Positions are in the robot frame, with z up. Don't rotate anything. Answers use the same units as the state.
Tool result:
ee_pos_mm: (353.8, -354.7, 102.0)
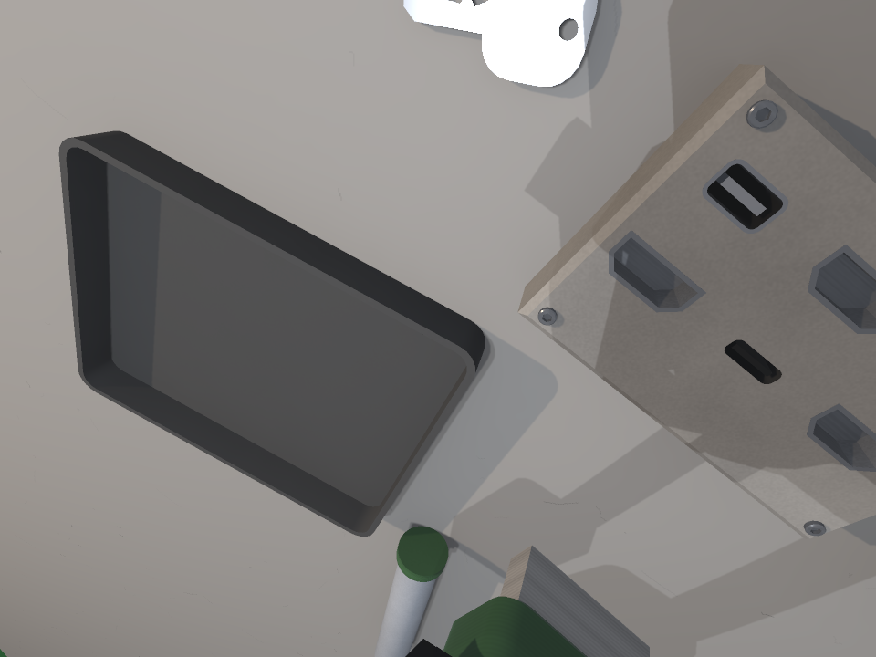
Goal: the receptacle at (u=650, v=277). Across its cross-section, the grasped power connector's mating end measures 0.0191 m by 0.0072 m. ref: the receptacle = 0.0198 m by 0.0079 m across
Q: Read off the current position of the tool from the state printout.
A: (353.8, -354.7, 102.0)
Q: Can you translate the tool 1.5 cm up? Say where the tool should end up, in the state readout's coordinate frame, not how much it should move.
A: (353.8, -354.7, 117.0)
